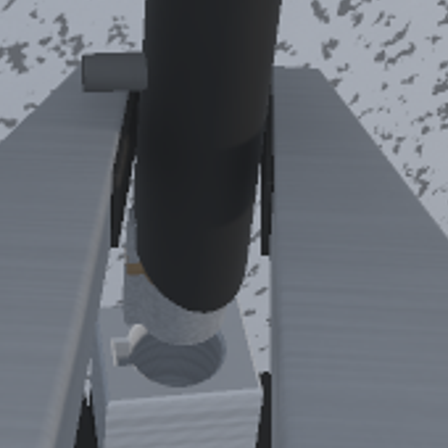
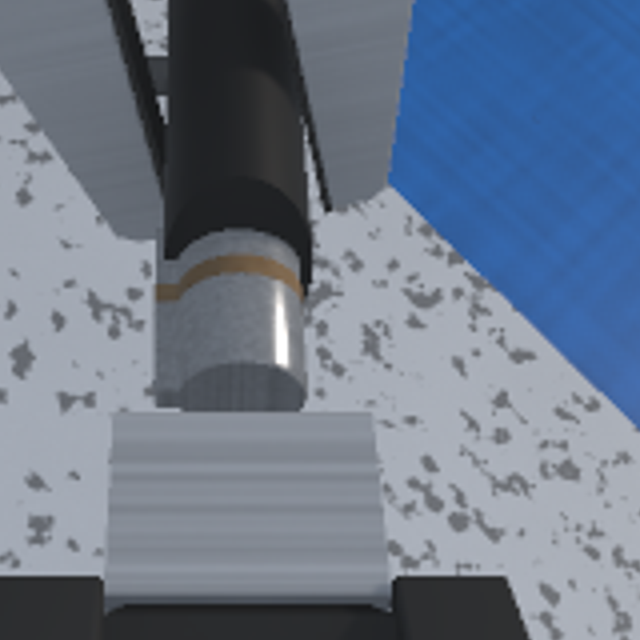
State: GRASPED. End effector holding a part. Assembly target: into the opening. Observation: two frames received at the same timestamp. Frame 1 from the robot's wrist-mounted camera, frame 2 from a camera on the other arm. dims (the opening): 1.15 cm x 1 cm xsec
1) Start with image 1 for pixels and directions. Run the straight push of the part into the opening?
Yes. It's lined up and straight, so push it straight in.
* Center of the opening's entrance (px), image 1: [176, 346]
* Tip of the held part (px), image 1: [181, 312]
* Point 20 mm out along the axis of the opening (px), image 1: [189, 208]
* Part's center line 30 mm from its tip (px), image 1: [202, 88]
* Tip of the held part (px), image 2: [241, 399]
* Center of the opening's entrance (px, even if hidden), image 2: [240, 465]
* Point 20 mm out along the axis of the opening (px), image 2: [234, 235]
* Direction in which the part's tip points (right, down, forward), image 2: [0.00, 0.68, -0.73]
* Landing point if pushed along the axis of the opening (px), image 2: [243, 465]
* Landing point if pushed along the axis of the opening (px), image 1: [178, 346]
